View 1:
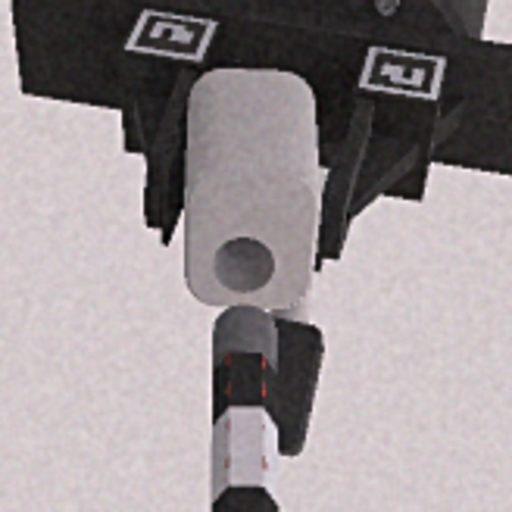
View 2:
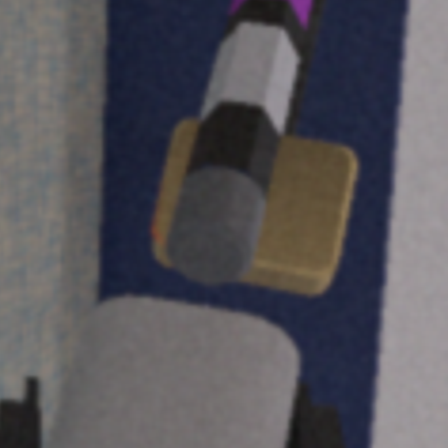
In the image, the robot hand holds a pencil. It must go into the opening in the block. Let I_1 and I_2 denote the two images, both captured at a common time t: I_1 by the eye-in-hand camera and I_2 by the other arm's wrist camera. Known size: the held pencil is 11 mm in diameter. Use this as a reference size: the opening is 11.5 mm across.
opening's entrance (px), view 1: (243, 265)
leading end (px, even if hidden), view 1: (244, 325)
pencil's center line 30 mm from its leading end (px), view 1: (244, 456)
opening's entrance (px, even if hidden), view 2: (180, 359)
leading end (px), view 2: (207, 259)
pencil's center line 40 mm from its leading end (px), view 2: (258, 54)
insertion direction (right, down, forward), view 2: [-0.21, 0.73, -0.65]
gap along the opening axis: 0.0175 m
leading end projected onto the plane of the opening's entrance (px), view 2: (180, 362)
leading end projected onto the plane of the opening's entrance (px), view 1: (244, 263)
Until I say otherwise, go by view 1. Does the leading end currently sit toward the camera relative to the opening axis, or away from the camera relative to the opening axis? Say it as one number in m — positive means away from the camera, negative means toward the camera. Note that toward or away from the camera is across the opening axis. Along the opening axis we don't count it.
-0.0005
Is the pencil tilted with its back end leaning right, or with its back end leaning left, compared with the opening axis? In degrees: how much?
0.0°
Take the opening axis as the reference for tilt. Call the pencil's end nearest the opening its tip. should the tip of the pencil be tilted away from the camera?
yes
